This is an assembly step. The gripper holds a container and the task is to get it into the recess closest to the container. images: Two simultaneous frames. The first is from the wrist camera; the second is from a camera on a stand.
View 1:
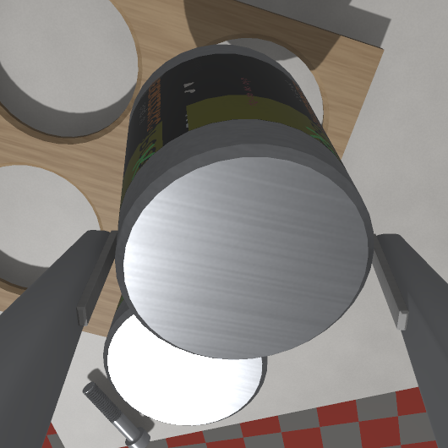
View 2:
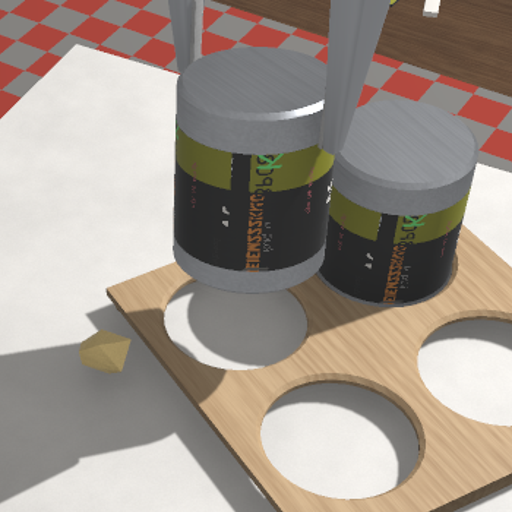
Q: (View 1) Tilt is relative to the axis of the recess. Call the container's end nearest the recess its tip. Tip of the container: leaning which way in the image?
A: Left

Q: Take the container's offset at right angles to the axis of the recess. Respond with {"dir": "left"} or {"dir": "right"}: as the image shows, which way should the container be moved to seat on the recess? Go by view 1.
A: {"dir": "right"}

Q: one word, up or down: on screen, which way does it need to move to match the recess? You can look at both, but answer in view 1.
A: down

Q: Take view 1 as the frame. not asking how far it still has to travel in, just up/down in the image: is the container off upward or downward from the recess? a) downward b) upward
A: b

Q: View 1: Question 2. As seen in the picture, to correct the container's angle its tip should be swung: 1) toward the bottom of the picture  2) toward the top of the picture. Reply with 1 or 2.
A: 1

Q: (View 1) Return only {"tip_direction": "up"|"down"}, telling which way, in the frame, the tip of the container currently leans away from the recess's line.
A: {"tip_direction": "up"}

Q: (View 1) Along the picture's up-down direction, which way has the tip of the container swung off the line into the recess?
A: Upward
